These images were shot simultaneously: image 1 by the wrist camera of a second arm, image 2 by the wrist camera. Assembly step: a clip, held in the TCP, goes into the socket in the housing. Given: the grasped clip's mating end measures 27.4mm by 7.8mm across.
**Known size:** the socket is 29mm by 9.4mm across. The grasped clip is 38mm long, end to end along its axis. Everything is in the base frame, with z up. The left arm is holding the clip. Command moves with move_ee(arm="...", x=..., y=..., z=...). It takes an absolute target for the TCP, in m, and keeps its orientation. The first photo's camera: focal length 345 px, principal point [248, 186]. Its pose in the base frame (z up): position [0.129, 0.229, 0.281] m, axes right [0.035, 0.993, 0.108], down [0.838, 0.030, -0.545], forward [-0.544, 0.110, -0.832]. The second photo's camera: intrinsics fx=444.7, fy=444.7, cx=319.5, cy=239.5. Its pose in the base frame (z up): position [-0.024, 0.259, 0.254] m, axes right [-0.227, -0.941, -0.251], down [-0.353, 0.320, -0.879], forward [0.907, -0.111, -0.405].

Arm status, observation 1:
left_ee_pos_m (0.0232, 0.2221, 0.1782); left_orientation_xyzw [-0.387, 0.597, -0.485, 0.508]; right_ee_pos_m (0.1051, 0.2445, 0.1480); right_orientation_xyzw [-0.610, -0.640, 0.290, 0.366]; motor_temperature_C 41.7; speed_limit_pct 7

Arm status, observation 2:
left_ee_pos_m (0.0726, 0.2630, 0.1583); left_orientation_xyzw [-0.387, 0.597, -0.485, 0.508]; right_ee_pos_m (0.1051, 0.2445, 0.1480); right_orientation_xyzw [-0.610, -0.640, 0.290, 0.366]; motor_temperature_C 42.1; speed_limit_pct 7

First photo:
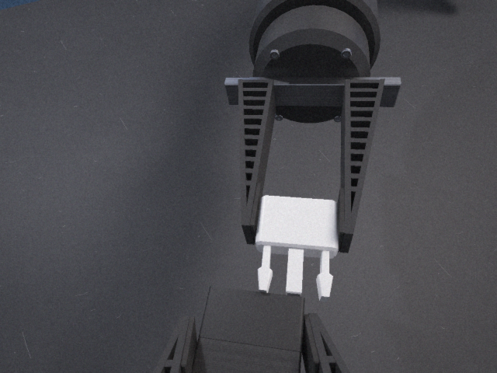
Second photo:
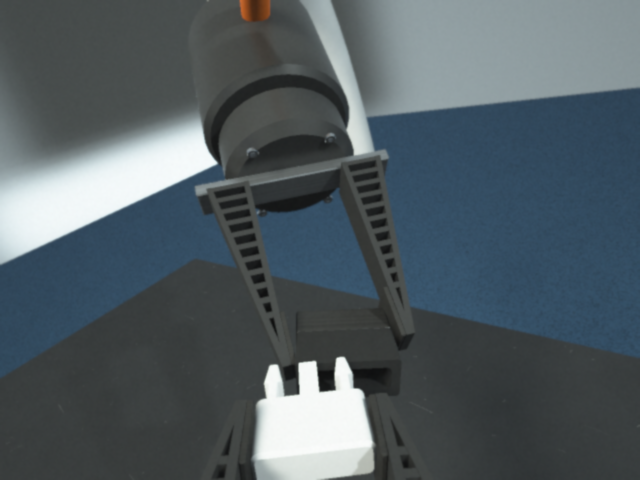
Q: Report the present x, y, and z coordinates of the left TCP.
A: (0.0726, 0.2630, 0.1583)

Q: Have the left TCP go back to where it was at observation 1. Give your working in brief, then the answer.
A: Now at (0.0726, 0.2630, 0.1583)
Move by (-0.0494, -0.0409, 0.0199)
x: 0.0726 - 0.0494 = 0.0232
y: 0.2630 - 0.0409 = 0.2221
z: 0.1583 + 0.0199 = 0.1782
So: move_ee(arm="left", x=0.0232, y=0.2221, z=0.1782)

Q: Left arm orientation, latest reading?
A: [-0.387, 0.597, -0.485, 0.508]
